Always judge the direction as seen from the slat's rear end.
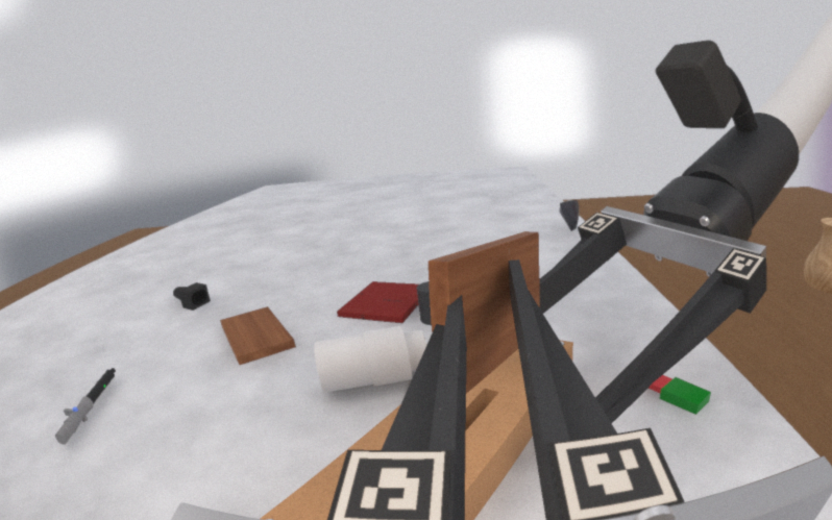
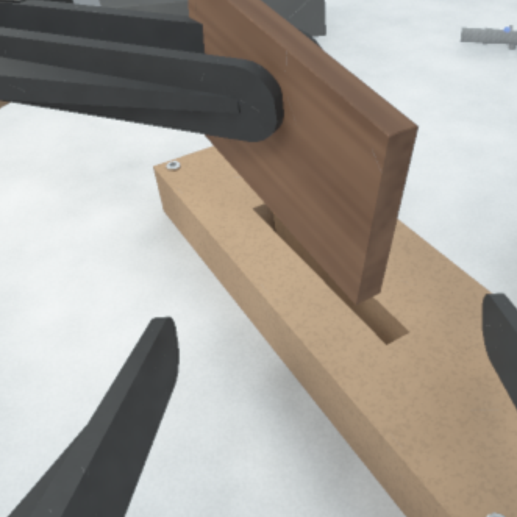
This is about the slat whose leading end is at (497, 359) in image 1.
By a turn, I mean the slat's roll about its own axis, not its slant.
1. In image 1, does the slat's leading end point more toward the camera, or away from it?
Away

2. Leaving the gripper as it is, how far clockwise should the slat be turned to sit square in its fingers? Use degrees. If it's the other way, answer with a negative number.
-27.3

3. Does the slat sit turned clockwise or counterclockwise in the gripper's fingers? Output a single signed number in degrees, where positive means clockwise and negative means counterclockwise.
27.3
